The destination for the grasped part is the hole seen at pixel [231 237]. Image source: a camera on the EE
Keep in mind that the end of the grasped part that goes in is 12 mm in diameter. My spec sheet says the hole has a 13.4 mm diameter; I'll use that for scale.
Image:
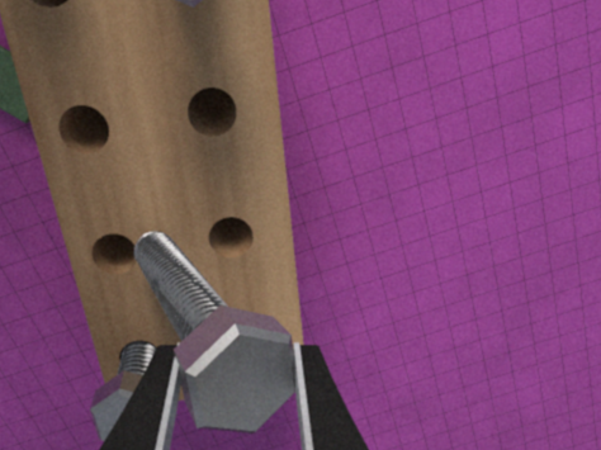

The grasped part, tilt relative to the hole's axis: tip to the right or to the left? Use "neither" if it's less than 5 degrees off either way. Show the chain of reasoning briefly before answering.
Tip at (154, 249)
50 mm back along its center line: (203, 321)
If it were straight, that would be at (130, 355)
The difference has a component of 71.0 px to the right
At about 4.92 px/mm, that's 71.0 / 4.92 = 14.4 mm
Its rear end leans asin(14.4 / 50) = 17° that way, so its tip points to the left
Final answer: Left

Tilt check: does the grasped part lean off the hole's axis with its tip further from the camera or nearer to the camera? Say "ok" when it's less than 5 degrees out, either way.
Further

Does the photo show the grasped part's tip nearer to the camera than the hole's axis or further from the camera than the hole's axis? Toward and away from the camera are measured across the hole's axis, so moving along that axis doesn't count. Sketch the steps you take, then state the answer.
Tip at (154, 249), hole at (231, 237)
Gap along the axis ≈ 3.4 mm
Pushed straight in, it lands at (155, 244)
Its miss has a component of 12.0 px further from the camera
Scale that way ≈ 3.05 px/mm
Offset = 12.0 / 3.05 = 3.9 mm
Final answer: Further
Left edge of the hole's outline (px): (208, 236)
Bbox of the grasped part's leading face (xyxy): [134, 230, 173, 268]
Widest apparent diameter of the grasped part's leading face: 40 px
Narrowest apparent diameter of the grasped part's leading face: 37 px
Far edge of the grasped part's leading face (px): (153, 268)
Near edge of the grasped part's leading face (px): (154, 230)
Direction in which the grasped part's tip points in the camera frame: [-0.37, -0.24, 0.90]
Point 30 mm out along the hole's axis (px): (235, 287)
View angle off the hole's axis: 24 degrees
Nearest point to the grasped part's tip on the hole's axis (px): (231, 242)
